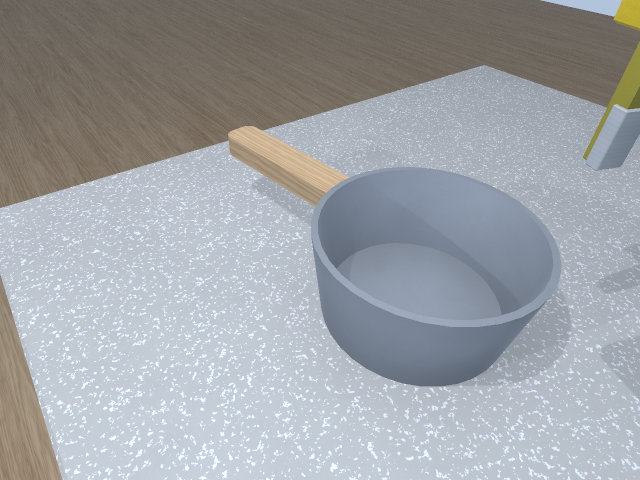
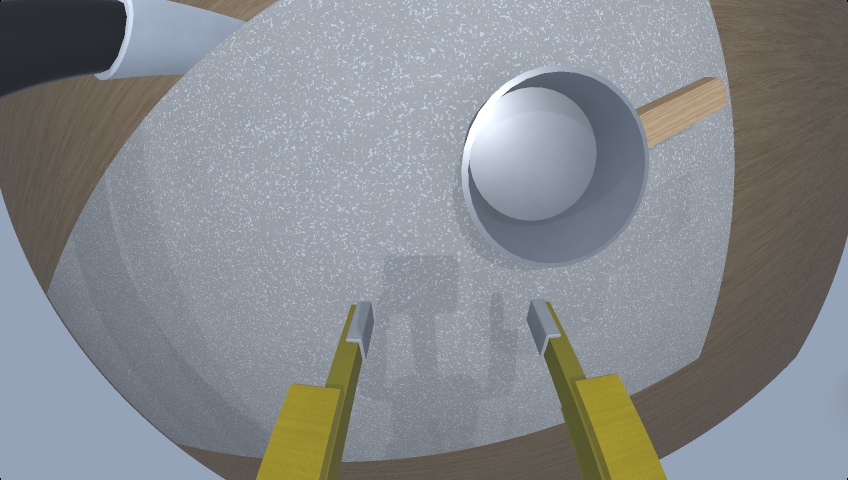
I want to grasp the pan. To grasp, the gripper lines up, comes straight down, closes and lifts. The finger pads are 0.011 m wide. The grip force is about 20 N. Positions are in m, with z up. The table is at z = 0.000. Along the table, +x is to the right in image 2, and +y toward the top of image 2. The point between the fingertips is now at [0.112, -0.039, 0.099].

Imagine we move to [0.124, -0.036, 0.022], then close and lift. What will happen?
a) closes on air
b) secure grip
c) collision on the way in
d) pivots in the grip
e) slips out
c

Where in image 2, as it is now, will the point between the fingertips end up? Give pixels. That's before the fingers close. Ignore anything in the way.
[461, 235]

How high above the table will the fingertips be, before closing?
0.022 m

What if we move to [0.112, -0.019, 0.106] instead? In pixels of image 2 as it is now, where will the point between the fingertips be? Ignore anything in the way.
[455, 284]

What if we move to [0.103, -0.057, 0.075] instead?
[430, 308]

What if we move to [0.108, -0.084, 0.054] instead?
[437, 320]

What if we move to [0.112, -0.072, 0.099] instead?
[448, 358]

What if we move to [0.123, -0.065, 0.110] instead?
[470, 365]

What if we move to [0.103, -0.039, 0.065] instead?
[431, 272]

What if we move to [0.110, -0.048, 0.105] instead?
[446, 334]

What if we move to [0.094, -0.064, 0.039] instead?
[417, 283]
